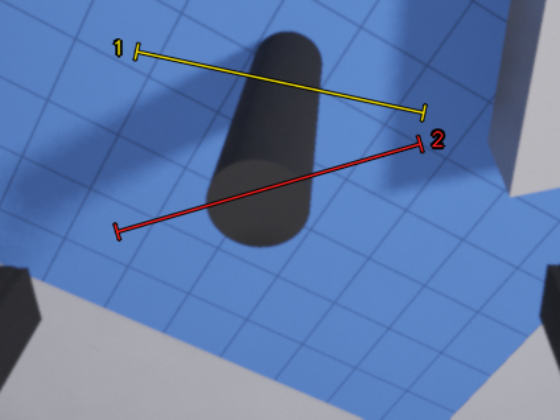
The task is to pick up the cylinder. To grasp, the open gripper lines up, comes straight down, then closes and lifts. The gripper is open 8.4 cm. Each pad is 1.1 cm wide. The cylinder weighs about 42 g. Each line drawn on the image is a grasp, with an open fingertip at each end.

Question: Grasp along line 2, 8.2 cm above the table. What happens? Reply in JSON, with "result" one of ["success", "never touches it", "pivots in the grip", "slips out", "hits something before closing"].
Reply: {"result": "success"}
